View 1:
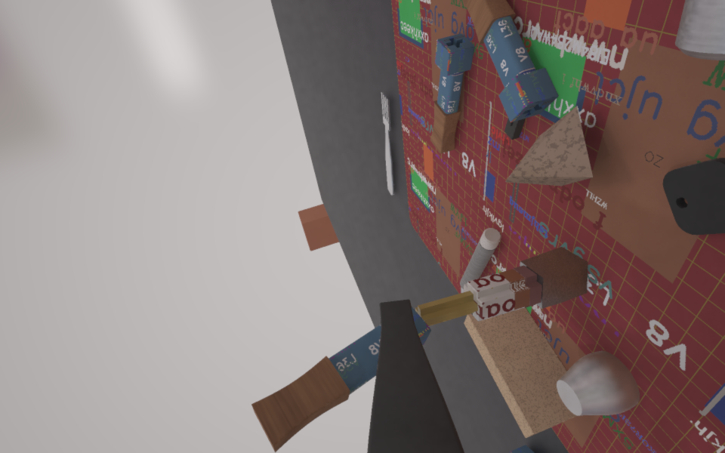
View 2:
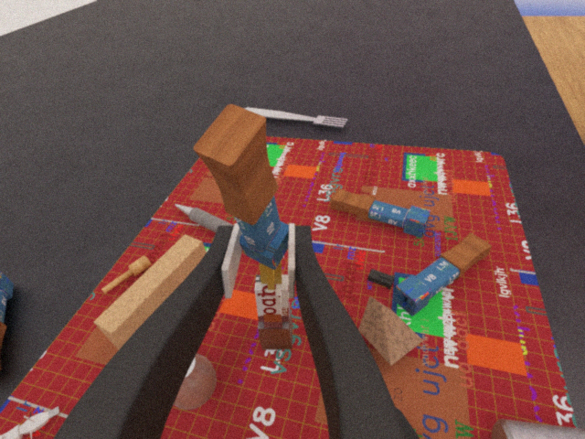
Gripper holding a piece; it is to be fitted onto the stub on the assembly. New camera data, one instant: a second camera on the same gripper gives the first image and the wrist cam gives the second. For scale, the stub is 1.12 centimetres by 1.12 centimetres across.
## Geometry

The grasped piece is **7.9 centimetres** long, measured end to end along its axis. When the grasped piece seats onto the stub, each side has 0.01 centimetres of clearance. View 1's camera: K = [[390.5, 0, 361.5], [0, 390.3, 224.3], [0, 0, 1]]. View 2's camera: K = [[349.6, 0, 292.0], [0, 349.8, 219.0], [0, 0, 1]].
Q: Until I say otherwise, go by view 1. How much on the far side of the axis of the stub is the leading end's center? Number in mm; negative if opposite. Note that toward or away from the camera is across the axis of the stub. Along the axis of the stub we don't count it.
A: -3
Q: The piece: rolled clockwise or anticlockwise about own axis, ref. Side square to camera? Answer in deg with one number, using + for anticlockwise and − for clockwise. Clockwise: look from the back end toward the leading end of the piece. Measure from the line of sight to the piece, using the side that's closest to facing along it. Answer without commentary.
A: +14
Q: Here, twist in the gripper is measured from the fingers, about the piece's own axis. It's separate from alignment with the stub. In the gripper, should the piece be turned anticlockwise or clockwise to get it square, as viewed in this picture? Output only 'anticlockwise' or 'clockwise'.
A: anticlockwise
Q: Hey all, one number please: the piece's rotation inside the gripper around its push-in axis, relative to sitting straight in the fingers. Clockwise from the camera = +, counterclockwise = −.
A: 29°
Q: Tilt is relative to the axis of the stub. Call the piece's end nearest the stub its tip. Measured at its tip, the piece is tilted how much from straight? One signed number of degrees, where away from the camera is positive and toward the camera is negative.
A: +13°
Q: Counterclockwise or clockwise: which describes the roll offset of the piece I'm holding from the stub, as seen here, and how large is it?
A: Clockwise, 30°.
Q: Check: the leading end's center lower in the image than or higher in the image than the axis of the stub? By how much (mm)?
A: lower, 2 mm
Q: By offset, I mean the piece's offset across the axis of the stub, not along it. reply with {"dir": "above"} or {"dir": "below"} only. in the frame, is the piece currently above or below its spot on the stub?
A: {"dir": "below"}
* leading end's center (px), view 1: (415, 323)
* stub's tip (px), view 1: (419, 316)
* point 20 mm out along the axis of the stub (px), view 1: (380, 328)
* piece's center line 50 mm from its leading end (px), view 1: (327, 384)
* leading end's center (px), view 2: (268, 247)
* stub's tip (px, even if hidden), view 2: (269, 246)
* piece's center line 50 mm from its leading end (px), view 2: (249, 191)
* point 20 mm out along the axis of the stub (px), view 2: (267, 215)
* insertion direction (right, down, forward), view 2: [0.00, 0.73, 0.69]
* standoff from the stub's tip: 4 mm
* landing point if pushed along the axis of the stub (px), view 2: (268, 252)
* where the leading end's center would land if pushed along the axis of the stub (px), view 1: (422, 321)
